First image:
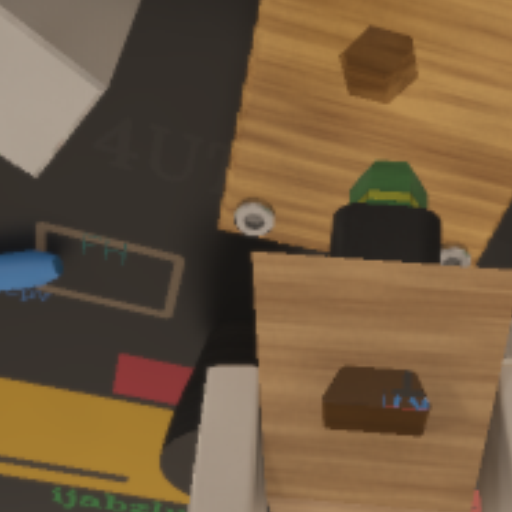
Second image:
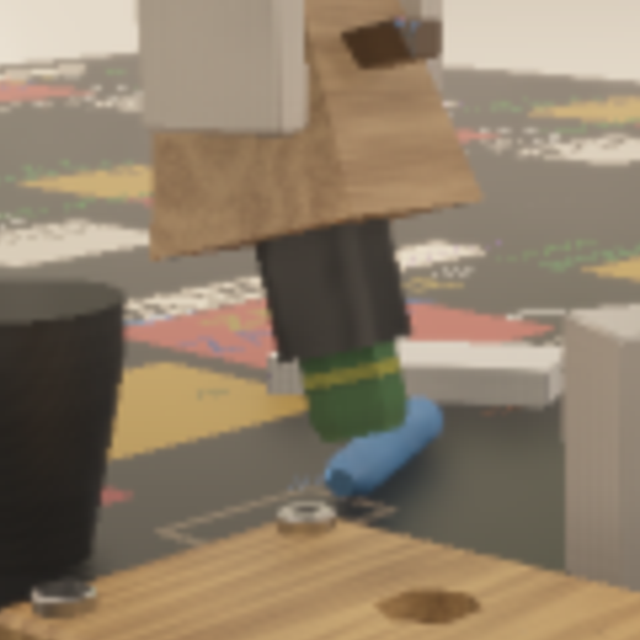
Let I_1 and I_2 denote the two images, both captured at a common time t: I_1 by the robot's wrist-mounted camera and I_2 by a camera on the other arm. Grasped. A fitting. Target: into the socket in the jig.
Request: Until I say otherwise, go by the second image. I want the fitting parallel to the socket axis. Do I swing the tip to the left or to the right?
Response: Left
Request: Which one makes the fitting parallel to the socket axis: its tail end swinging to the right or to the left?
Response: Right
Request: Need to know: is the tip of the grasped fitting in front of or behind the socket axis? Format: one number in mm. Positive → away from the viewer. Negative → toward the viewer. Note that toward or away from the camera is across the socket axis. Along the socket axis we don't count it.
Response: 2.2
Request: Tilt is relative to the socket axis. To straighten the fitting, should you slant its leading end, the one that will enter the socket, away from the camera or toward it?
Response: away
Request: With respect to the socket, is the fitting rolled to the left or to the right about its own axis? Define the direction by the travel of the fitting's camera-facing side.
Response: Right
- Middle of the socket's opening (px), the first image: (379, 66)
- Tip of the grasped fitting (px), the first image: (389, 180)
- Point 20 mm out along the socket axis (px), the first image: (386, 145)
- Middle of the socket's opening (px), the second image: (428, 606)
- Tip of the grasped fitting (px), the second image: (363, 434)
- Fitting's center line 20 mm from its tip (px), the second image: (325, 242)
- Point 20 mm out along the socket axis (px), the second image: (424, 416)
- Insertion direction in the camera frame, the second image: [0.01, 0.98, 0.19]
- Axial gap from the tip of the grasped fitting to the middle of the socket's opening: 17.7 mm
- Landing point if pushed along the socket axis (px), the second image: (368, 601)
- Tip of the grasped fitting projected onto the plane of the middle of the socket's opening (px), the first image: (383, 109)
